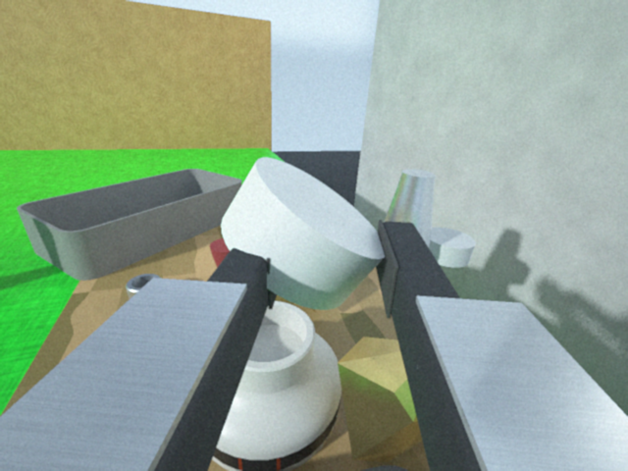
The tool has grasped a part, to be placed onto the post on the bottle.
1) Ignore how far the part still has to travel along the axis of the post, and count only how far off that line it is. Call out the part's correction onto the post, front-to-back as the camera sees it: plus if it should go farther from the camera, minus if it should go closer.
+20.6 mm
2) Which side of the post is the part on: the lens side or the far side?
the lens side
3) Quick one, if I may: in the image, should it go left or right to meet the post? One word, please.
left
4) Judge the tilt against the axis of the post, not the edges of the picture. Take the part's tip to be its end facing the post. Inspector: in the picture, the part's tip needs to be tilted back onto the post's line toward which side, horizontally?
Right
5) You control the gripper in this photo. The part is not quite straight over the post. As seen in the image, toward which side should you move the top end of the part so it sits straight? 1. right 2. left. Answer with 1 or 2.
2
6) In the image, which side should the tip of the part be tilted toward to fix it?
Right
